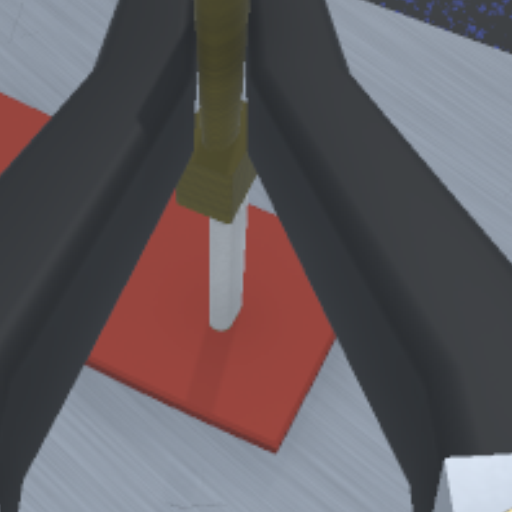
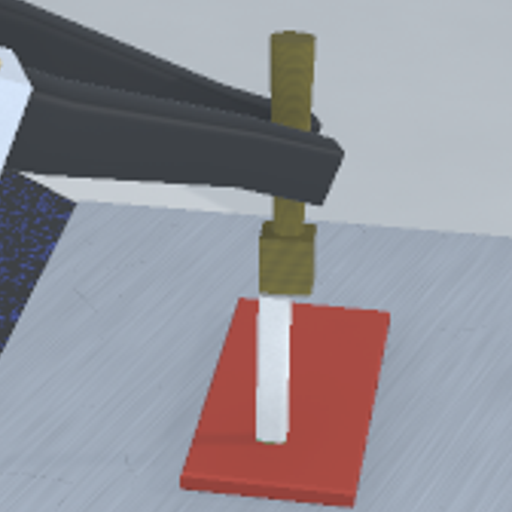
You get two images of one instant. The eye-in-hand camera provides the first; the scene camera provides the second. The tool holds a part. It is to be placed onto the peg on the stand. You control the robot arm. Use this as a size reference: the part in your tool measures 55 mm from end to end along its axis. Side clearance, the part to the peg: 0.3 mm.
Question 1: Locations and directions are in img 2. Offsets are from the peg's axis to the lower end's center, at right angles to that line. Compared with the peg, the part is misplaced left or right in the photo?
Right

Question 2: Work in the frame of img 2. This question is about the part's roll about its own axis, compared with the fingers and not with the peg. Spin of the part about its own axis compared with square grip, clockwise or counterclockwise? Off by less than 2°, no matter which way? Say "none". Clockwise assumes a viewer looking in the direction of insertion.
Clockwise

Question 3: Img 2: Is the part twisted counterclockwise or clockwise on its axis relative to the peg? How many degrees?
2° counterclockwise

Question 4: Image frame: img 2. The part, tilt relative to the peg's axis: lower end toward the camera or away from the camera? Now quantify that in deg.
0°

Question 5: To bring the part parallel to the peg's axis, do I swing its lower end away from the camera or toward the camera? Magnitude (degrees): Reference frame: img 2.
0°

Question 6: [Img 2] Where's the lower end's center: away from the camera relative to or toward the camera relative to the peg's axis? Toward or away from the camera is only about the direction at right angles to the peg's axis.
Away

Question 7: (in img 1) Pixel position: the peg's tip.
[228, 204]

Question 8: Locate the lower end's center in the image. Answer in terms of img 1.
[220, 182]

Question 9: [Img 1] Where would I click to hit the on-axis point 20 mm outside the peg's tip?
[231, 122]

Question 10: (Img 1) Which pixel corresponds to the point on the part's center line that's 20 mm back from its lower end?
[221, 98]

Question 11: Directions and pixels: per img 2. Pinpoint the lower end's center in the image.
[286, 286]

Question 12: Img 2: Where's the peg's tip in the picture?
[274, 293]

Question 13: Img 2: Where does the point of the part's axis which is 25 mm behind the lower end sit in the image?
[289, 176]

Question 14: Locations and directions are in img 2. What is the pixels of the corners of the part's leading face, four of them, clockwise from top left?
[262, 275], [315, 279], [311, 297], [258, 293]

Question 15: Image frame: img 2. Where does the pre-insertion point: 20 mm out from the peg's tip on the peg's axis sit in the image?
[277, 206]

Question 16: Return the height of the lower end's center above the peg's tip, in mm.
0.7

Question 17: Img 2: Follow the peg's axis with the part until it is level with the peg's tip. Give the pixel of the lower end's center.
[286, 289]

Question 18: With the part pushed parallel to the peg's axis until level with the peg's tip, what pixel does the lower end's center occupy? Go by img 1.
[220, 185]

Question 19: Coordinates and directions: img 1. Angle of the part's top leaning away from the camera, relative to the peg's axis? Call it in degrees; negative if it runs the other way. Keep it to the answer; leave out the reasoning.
0

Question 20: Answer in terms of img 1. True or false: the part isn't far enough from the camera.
False

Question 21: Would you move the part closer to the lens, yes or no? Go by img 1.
Yes
